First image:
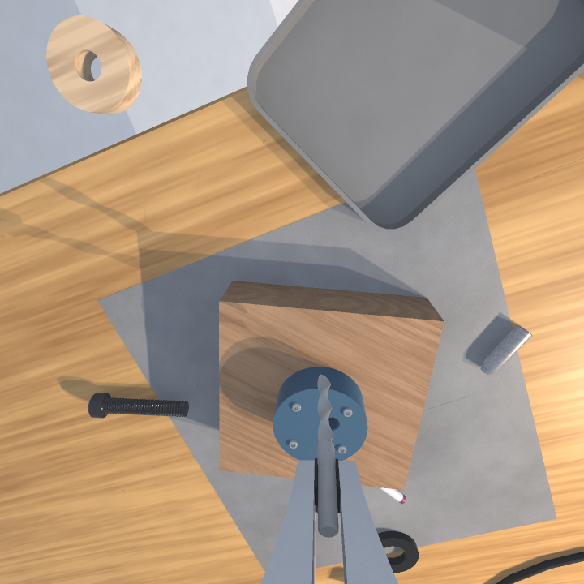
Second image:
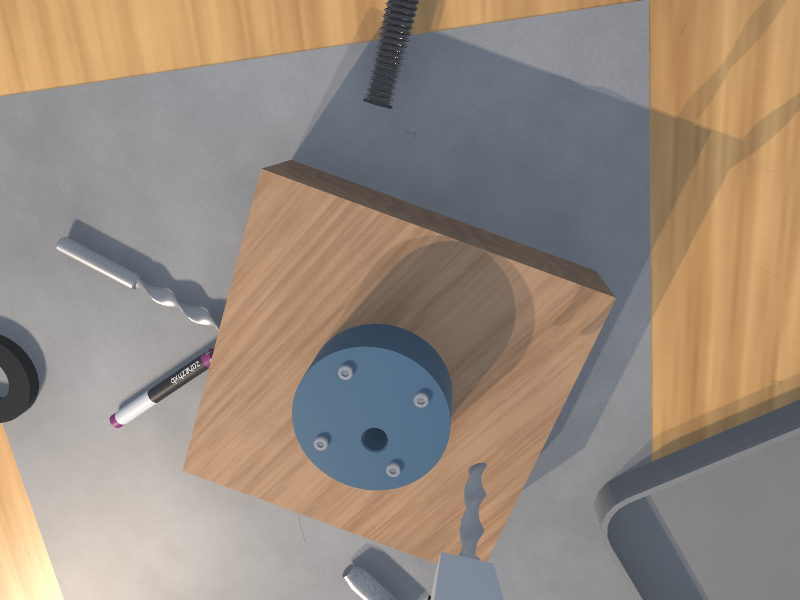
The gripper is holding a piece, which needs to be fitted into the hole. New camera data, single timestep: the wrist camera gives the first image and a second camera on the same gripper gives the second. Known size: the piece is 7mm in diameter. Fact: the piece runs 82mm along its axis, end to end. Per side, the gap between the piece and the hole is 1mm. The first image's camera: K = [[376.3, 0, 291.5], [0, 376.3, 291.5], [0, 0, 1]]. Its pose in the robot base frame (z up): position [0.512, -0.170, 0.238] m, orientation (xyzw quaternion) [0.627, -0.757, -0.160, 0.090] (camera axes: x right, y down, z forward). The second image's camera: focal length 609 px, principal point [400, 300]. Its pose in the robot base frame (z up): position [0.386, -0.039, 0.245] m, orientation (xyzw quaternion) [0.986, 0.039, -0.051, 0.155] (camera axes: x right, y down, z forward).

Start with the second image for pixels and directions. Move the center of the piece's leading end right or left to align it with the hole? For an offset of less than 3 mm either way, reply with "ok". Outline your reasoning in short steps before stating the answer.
Leading end at [477, 467], hole at [375, 439]
Gap along the axis ≈ 7.0 mm
Pushed straight in, it lands at [477, 456]
Its miss has a component of 103.6 px right
Scale that way ≈ 2.9 px/mm
Offset = 103.6 / 2.9 = 35.7 mm
Final answer: Left

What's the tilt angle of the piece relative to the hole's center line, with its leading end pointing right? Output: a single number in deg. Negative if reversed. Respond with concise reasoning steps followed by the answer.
Leading end at [477, 467]
30 mm back along its center line: [472, 525]
If it were straight, that would be at [478, 526]
The difference has a component of 6.2 px left
At about 3.53 px/mm, that's 6.2 / 3.53 = 1.8 mm
Its back end leans asin(1.8 / 30) = 3° that way, so its leading end points right
Final answer: 3

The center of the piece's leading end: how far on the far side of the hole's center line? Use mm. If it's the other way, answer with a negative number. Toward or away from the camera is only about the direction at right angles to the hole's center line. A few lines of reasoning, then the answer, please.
The second image: leading end at [477, 467], hole at [375, 439]
The first image: leading end at [324, 378], hole at [331, 424]
Let g be the gap along the axis, d the offset away from the second image's camera, and s the offset to the right in the second image
s ≈ 35.8 mm
In the second image it looks -0.7 mm out along the axis: 0.53 g + 0.84 d - 0.13 s = -0.7
In the first image it looks -22.8 mm out along the axis: 0.64 g - 0.06 d - 0.76 s = -22.8
Solving: g = 6.9 mm, d = 0.3 mm
Final answer: 0.3
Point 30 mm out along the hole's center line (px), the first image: [333, 464]
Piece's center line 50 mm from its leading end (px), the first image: [326, 454]
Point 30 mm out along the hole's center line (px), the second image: [360, 491]
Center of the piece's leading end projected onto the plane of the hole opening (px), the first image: [323, 371]

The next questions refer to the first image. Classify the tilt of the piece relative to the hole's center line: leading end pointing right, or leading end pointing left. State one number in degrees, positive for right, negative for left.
0

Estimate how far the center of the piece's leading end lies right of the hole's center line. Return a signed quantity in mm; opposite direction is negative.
-3.0
